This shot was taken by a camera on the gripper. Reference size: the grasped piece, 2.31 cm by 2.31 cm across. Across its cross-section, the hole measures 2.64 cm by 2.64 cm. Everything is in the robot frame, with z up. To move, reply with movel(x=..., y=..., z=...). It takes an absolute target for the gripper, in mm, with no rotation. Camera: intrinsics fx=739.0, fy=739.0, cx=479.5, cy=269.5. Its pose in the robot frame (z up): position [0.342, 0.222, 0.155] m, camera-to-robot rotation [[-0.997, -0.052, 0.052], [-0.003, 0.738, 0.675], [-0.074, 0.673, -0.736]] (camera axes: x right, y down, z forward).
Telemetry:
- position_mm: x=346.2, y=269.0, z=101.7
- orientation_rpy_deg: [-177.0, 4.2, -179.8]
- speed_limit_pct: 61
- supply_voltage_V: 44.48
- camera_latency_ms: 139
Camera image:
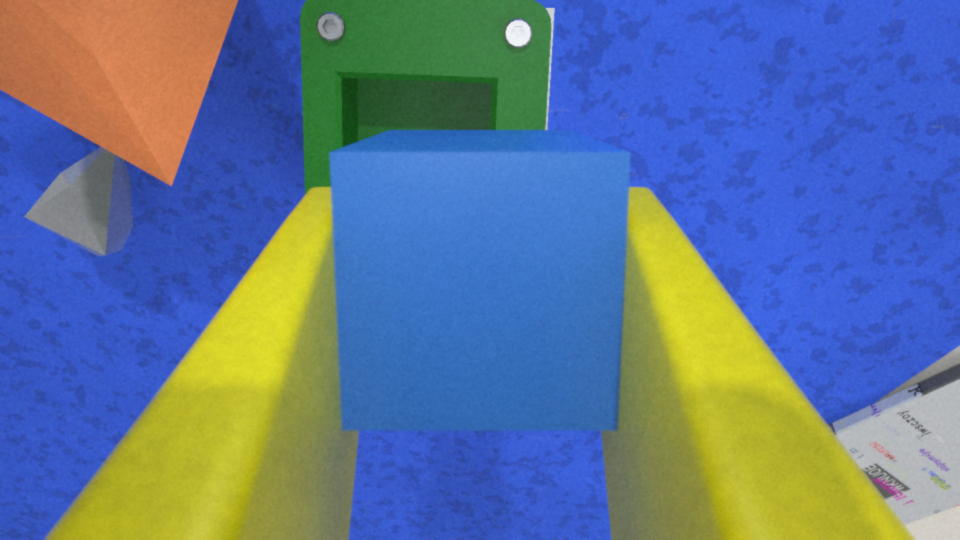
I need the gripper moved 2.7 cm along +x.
movel(x=373.2, y=269.0, z=101.7)
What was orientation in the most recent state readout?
[-177.0, 4.2, -179.8]
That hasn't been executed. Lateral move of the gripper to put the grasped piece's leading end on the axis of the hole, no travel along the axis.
movel(x=360.2, y=266.1, z=100.2)
